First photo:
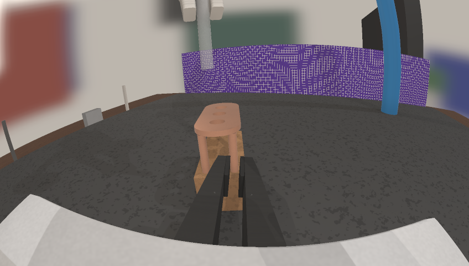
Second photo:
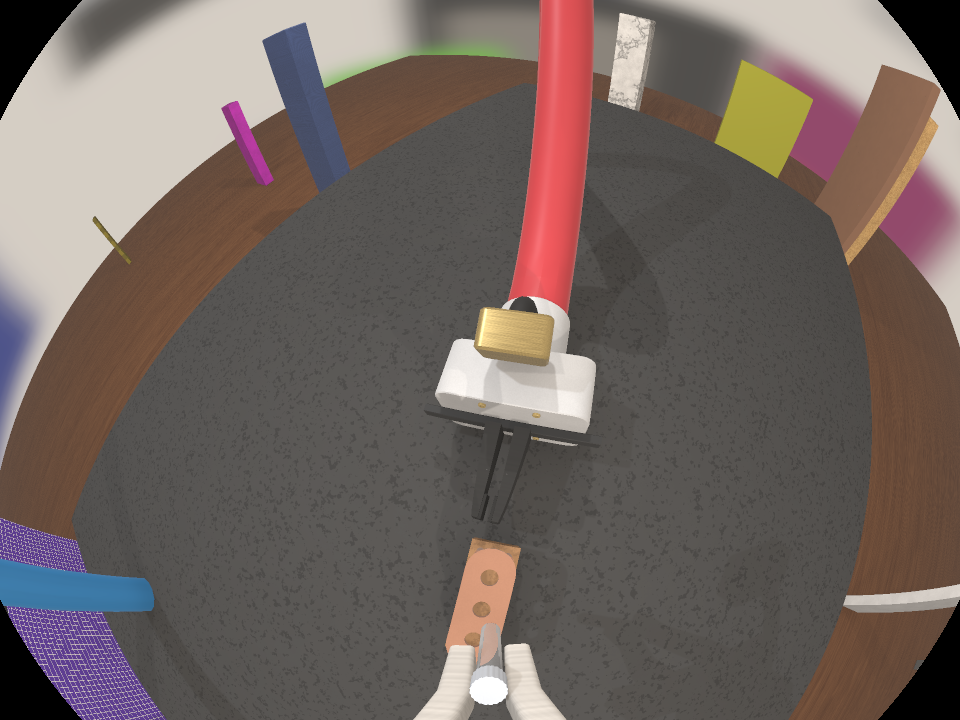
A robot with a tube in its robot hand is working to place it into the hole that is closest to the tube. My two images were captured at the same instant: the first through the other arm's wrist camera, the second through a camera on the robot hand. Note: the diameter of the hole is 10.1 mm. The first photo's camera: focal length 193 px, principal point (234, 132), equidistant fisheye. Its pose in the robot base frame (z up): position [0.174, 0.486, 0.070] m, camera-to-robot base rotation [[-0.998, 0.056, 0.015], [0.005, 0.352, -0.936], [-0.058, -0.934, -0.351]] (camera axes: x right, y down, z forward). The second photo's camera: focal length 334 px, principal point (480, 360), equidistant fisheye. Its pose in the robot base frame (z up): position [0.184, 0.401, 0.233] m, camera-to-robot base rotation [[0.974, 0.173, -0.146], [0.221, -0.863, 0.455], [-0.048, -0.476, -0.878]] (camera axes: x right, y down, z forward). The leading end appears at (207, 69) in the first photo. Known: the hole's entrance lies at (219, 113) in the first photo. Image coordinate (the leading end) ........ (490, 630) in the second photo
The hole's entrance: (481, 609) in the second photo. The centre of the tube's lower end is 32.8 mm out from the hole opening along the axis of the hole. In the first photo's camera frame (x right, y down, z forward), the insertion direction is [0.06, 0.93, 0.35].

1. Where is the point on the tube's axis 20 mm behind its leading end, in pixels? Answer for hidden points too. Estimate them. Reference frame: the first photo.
(205, 41)
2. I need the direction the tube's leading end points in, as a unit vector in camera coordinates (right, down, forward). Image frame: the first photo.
[0.07, 0.94, 0.35]
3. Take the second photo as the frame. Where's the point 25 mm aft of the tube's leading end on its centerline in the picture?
(490, 647)
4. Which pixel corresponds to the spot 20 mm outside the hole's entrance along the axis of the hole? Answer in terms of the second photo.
(479, 618)
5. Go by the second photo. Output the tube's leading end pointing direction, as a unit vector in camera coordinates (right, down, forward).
[0.04, 0.47, 0.88]
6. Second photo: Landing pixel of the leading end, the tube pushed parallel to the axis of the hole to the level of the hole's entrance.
(491, 613)
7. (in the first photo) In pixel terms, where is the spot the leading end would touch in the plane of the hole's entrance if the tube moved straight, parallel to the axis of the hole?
(211, 113)
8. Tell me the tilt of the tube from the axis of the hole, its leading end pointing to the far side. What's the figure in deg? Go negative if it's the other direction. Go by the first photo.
0
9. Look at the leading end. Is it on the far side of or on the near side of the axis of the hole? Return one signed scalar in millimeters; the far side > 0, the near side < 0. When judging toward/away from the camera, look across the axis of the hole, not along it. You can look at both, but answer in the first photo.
2.0
